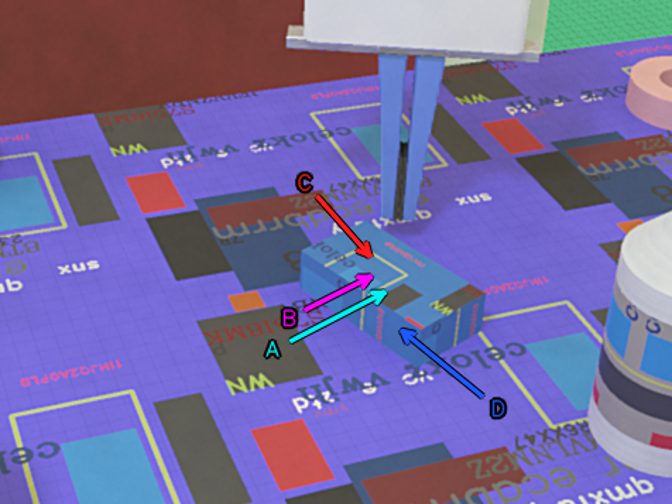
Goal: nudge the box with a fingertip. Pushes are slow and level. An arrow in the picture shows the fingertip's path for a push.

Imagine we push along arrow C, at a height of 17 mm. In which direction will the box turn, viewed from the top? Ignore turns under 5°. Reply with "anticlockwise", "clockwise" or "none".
none
